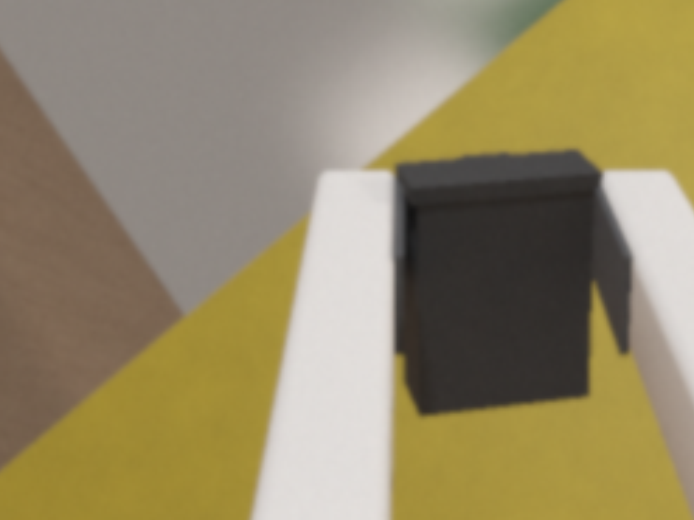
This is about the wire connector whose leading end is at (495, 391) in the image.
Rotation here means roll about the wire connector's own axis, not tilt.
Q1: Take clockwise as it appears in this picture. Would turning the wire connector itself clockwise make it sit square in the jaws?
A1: yes
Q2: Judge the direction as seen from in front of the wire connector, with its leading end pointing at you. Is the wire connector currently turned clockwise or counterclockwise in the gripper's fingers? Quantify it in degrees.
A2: clockwise, 12°
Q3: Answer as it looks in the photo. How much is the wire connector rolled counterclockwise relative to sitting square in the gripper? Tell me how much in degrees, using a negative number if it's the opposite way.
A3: 12
